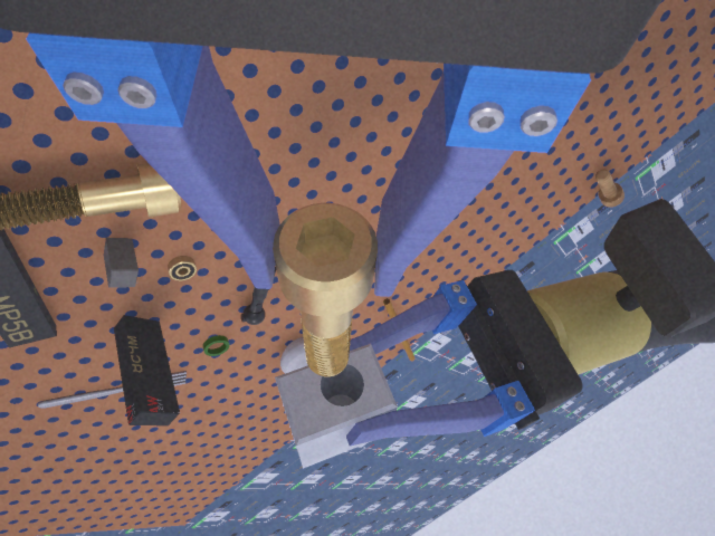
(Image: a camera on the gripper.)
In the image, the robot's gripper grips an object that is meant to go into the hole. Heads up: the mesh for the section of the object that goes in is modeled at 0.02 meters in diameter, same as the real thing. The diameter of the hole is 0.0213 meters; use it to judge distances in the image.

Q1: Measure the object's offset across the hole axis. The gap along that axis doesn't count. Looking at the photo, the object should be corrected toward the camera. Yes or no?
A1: Yes

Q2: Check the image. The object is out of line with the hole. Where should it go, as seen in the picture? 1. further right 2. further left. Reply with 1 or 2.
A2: 1

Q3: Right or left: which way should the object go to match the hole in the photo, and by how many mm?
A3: Right, 7 mm
